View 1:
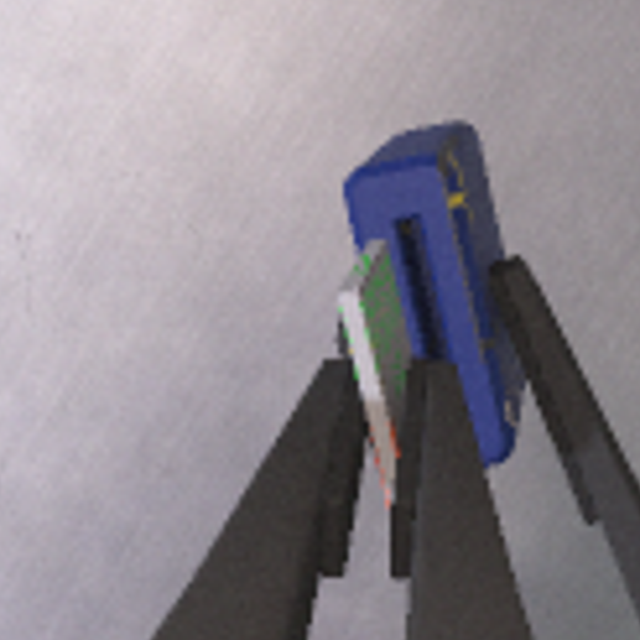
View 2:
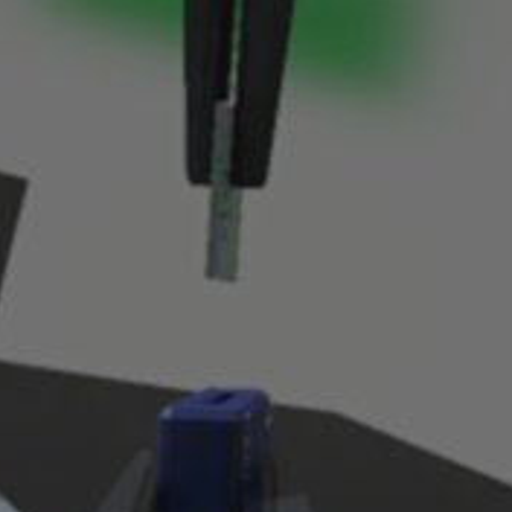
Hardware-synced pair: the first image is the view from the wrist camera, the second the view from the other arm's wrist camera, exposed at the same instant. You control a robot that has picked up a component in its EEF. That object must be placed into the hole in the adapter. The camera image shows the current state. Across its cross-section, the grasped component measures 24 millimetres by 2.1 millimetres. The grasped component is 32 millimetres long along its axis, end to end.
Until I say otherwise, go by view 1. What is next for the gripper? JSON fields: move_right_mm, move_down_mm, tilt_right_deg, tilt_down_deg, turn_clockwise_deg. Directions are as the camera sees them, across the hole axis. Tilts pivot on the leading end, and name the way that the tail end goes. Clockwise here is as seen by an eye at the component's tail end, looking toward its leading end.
{"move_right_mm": 1.1, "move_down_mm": 1.5, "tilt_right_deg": -2, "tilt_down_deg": 0, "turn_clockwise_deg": 0}
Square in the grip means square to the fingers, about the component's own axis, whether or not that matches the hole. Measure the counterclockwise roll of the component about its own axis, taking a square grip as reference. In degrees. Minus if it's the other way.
14
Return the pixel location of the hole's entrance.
(428, 311)
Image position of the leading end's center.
(400, 338)
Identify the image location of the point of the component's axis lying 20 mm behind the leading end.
(385, 379)
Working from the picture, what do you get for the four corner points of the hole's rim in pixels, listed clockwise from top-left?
(396, 222), (418, 217), (459, 399), (438, 403)
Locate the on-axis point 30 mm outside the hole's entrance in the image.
(402, 367)
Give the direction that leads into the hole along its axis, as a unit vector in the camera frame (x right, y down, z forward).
[0.11, -0.07, 0.99]
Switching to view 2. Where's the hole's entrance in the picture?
(222, 397)
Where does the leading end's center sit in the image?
(222, 280)
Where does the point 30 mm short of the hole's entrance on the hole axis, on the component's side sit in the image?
(225, 237)
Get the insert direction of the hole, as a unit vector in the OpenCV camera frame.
[-0.02, 1.00, 0.01]
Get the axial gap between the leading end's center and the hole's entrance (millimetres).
22.0
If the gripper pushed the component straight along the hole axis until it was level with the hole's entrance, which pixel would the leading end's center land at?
(219, 396)
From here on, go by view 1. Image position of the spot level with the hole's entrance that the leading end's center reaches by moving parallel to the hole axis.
(419, 300)
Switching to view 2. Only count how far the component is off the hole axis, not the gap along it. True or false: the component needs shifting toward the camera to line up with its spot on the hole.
True
